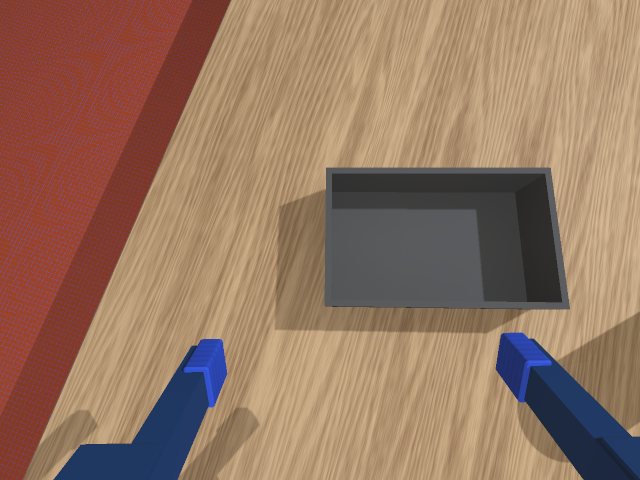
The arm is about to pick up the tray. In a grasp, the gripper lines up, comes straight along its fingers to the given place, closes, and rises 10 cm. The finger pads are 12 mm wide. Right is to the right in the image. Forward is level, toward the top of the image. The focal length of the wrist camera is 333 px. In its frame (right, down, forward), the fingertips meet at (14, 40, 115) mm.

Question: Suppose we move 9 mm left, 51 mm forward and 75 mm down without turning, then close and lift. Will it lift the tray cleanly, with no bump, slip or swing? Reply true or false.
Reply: false

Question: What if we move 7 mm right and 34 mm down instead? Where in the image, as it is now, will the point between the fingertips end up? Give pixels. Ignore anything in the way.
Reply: (368, 344)

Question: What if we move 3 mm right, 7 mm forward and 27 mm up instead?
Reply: (378, 339)

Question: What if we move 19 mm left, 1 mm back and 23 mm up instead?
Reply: (298, 369)

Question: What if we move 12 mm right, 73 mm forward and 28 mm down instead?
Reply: (376, 184)

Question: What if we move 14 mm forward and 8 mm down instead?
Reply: (357, 312)

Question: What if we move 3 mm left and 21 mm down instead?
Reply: (348, 347)

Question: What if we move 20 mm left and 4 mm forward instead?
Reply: (302, 342)
